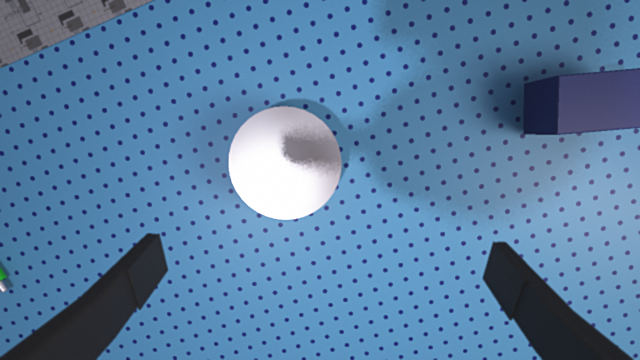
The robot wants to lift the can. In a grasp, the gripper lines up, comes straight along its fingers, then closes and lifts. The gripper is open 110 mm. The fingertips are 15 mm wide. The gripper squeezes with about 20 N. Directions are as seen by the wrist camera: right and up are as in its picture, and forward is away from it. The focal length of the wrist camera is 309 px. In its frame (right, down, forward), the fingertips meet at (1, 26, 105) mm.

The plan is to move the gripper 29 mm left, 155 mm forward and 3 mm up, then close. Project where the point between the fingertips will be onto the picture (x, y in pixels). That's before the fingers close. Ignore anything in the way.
(287, 207)

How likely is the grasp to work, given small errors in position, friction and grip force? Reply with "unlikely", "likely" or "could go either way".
unlikely

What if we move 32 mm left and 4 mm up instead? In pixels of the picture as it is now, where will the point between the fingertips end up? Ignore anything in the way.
(230, 244)

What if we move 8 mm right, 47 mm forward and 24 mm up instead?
(339, 184)

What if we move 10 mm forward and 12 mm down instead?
(323, 282)

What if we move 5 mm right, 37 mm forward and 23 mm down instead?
(334, 286)

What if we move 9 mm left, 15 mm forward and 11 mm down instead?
(301, 275)

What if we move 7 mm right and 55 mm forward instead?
(336, 230)

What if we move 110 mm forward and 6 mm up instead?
(322, 209)
